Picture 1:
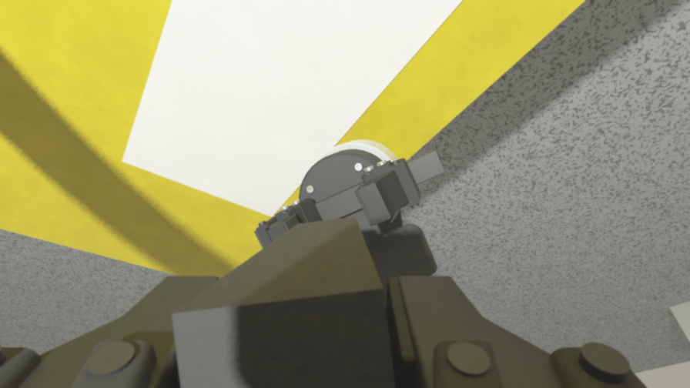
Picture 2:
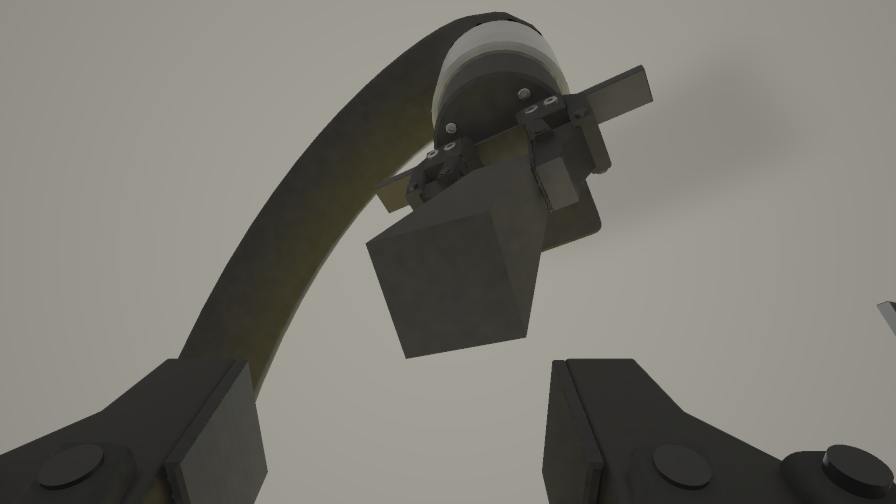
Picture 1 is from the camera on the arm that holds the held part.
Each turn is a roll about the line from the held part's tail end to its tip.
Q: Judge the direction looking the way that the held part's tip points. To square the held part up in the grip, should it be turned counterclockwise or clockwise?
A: Clockwise
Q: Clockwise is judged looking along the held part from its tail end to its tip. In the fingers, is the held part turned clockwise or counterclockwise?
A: Counterclockwise
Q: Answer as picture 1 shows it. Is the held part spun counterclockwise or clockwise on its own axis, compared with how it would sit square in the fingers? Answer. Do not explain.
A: Counterclockwise
